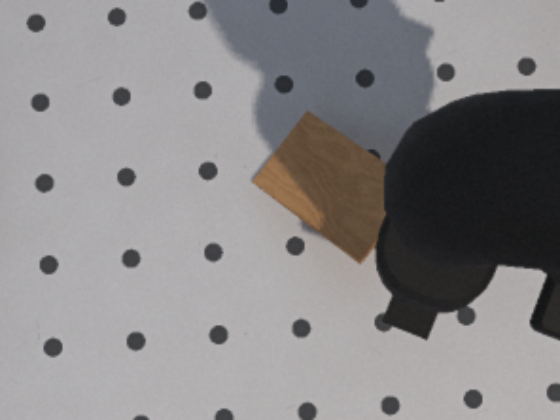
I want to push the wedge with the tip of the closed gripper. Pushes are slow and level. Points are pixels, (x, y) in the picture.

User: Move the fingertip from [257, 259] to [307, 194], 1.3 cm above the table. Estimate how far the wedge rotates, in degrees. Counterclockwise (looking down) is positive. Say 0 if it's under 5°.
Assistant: -21
